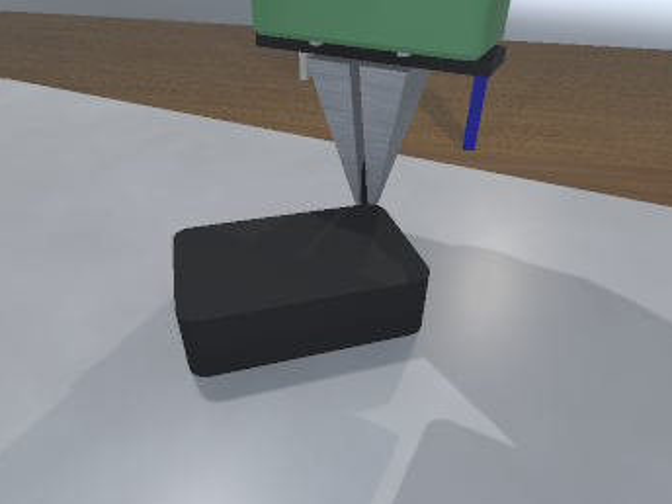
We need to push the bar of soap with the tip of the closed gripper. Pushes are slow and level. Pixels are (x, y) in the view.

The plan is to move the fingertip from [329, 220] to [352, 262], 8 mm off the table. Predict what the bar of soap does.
It slides, and turns clockwise by about 25° (seen from above).
